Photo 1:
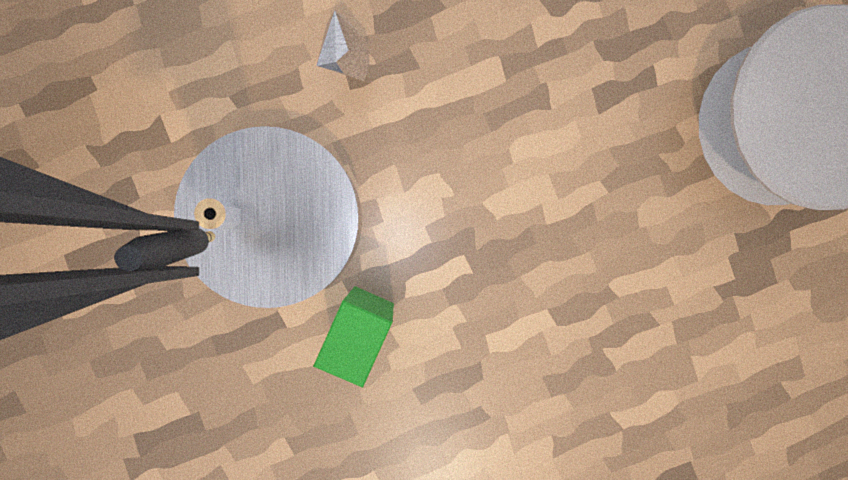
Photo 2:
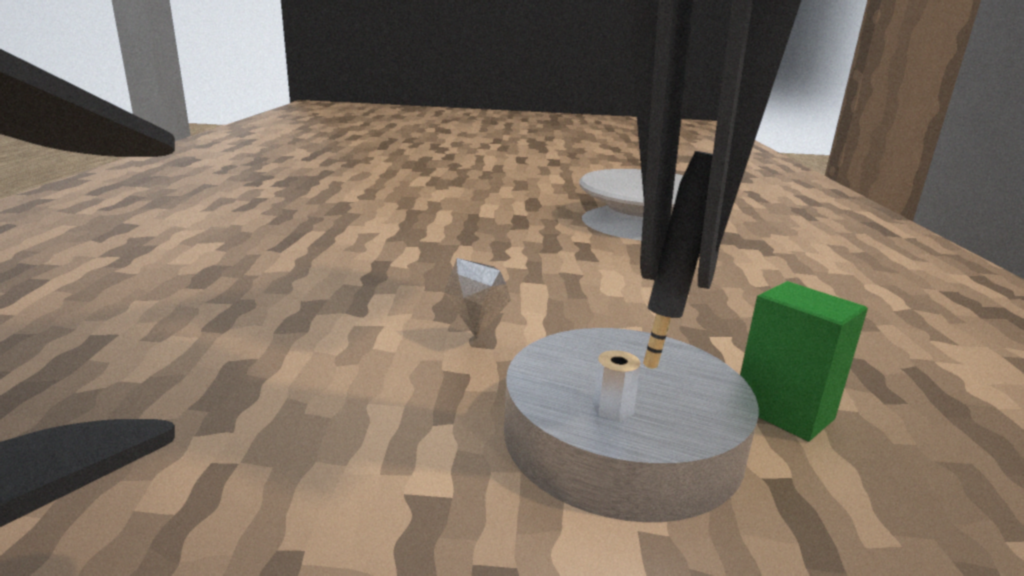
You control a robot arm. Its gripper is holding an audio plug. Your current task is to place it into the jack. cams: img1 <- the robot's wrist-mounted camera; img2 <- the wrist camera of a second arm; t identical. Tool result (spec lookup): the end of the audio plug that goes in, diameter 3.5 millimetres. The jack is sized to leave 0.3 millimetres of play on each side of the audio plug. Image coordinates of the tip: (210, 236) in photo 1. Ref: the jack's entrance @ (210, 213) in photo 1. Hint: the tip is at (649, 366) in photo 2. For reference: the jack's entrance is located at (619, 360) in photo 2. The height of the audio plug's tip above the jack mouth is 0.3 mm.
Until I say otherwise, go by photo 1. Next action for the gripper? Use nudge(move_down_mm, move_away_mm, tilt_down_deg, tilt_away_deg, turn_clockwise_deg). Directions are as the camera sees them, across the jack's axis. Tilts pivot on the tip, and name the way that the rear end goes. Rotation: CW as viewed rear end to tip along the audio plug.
nudge(-7.2, 0.5, -5, 7, 0)
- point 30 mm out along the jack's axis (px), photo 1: (153, 207)
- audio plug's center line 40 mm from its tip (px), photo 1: (150, 252)
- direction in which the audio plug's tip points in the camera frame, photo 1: [-0.17, -0.12, 0.98]
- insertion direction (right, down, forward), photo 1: [-0.05, -0.03, 1.00]
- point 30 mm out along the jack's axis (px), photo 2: (634, 240)
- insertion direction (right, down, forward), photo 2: [-0.04, 0.92, 0.39]
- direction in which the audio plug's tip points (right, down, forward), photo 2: [-0.17, 0.93, 0.31]
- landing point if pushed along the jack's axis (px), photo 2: (649, 367)
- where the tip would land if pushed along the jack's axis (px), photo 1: (210, 236)
